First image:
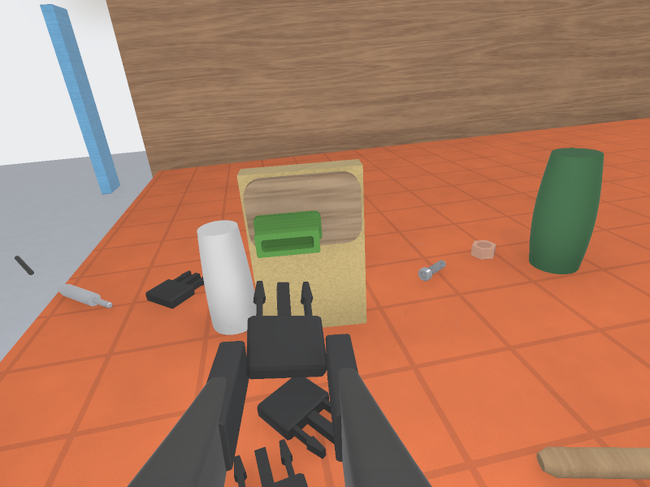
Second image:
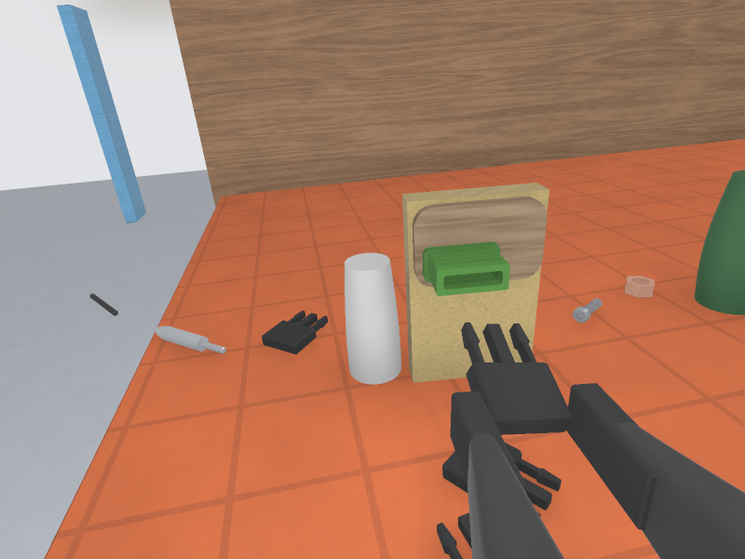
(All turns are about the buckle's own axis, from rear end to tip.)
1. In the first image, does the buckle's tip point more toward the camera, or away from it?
Away
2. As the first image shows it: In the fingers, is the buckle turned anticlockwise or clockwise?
Clockwise
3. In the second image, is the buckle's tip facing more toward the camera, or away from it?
Away
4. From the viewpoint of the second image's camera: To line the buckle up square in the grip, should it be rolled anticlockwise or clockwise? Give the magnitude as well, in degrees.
10° anticlockwise
